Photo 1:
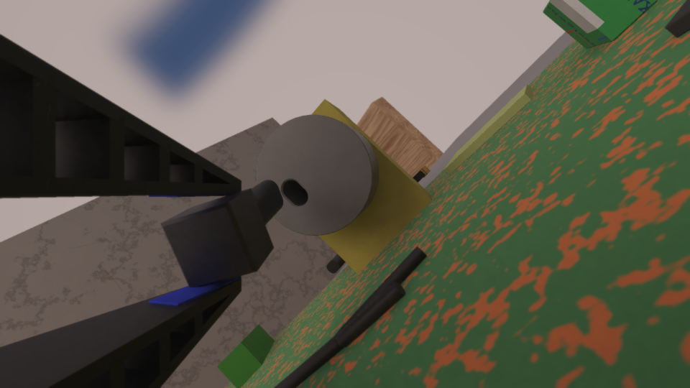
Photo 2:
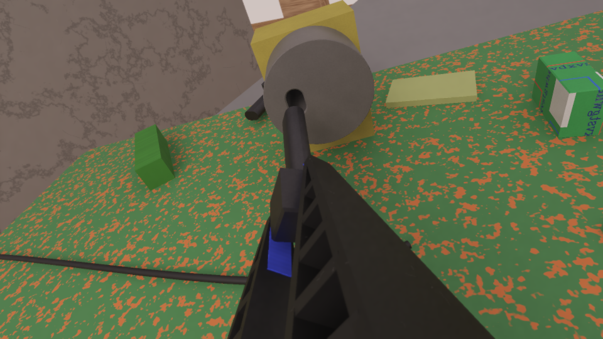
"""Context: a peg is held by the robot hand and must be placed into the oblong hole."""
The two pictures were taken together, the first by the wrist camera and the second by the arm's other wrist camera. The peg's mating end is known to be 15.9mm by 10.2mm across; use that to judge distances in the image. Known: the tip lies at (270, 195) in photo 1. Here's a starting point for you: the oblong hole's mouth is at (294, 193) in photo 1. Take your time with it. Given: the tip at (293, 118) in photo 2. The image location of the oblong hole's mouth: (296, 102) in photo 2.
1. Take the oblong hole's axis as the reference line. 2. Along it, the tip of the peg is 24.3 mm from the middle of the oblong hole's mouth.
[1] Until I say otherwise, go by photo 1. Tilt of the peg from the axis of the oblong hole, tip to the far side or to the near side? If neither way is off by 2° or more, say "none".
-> Far side

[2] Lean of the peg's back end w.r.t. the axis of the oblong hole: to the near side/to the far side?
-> Near side

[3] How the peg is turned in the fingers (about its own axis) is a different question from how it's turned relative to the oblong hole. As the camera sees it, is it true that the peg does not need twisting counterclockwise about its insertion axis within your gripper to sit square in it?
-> Yes

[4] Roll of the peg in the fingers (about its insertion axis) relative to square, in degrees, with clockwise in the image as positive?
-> -17°

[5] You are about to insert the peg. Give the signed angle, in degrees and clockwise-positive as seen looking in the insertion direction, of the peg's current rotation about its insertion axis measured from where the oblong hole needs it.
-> +30°

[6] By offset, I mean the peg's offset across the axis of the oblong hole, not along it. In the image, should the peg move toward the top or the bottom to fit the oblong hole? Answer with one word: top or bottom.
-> bottom

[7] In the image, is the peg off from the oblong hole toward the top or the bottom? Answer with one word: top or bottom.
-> top

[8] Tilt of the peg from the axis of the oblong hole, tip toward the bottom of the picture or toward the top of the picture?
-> Up

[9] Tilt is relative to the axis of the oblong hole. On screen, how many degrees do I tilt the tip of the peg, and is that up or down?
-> 10°, down

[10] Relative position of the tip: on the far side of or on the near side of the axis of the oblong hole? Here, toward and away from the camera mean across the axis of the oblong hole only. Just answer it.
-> Far side

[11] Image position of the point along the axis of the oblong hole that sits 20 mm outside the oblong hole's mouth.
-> (280, 196)

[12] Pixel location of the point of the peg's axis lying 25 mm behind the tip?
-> (253, 210)

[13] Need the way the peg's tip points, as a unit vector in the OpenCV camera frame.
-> [0.07, -0.22, 0.97]

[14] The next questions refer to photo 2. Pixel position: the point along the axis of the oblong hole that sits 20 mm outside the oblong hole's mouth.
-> (297, 118)

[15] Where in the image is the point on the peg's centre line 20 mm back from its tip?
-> (296, 144)

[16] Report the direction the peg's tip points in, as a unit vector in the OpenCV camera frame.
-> [-0.09, -0.73, 0.68]

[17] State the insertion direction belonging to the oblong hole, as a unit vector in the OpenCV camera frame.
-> [-0.05, -0.59, 0.80]

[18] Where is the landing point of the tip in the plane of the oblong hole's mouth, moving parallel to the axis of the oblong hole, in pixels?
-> (292, 99)

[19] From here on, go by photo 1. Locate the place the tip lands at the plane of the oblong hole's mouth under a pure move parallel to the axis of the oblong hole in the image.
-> (289, 191)

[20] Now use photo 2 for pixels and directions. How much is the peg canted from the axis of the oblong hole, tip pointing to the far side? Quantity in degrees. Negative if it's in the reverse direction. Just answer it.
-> -11

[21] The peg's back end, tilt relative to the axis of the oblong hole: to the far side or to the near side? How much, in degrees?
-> Far side, 11°
